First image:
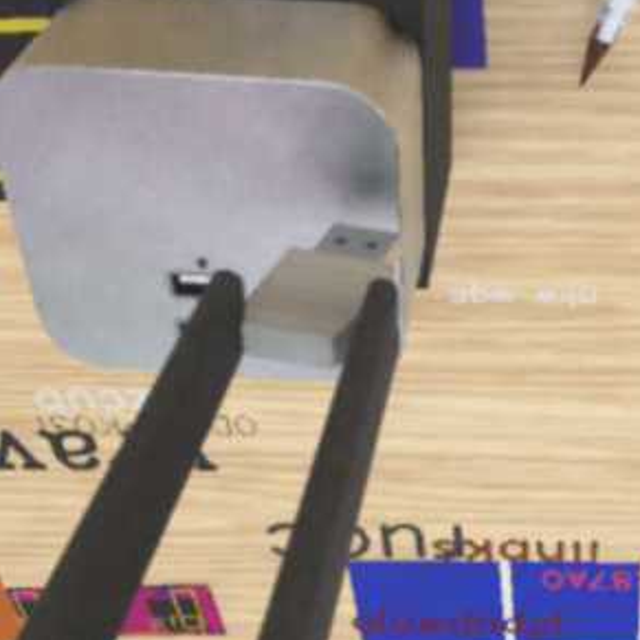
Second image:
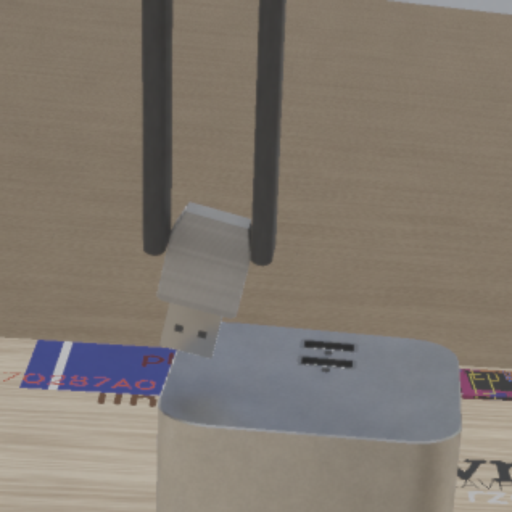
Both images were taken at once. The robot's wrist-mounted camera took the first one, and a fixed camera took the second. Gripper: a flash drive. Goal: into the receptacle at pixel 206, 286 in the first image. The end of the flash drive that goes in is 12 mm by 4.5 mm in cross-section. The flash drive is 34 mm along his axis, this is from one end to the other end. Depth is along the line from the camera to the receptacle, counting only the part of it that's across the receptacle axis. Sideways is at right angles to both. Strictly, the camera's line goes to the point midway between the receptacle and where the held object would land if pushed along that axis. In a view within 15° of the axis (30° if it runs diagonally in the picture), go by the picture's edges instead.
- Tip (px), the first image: (368, 239)
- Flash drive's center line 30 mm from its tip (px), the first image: (298, 331)
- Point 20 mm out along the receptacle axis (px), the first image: (175, 355)
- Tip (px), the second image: (186, 348)
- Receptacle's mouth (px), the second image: (326, 362)
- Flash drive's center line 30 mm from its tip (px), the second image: (214, 232)
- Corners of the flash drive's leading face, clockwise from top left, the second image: (162, 337), (214, 350), (211, 359), (158, 346)
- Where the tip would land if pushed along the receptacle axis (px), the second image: (186, 379)
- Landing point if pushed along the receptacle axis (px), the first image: (374, 215)

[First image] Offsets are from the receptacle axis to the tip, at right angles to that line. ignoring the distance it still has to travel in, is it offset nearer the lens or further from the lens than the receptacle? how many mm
nearer the lens, 27.4 mm

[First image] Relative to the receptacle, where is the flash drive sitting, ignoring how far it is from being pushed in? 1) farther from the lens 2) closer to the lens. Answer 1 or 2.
2

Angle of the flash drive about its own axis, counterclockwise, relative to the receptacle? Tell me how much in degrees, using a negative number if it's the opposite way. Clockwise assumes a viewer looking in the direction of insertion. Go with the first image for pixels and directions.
0

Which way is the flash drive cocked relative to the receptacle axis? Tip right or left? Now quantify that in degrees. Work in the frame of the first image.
Right, 12°

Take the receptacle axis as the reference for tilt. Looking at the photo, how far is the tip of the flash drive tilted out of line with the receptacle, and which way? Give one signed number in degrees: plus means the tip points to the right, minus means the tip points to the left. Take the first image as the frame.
12°

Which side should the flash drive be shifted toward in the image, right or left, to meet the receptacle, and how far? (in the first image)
Left, 23.1 mm

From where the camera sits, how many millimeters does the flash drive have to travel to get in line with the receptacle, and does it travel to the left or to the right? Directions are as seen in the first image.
23.1 mm, to the left

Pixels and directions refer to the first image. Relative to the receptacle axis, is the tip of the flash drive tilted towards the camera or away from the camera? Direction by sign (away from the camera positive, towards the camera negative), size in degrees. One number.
1

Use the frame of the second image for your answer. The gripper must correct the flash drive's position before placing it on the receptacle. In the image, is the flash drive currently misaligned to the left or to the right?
To the left

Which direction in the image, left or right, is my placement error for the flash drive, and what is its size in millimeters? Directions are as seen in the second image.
Left, 32.5 mm
